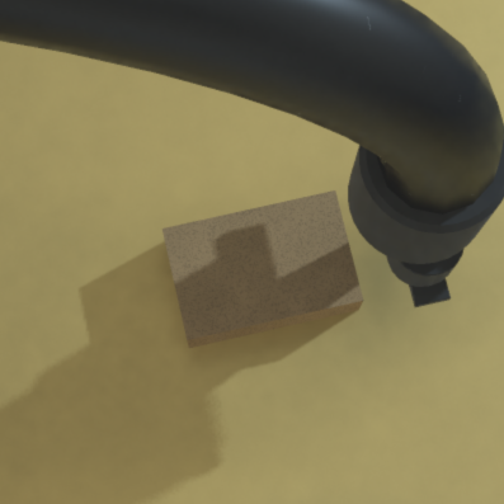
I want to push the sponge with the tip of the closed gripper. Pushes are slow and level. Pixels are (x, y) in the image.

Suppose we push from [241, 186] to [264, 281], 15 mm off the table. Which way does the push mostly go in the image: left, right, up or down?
down

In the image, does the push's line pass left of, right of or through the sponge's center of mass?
Through it

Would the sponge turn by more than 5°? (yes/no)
no
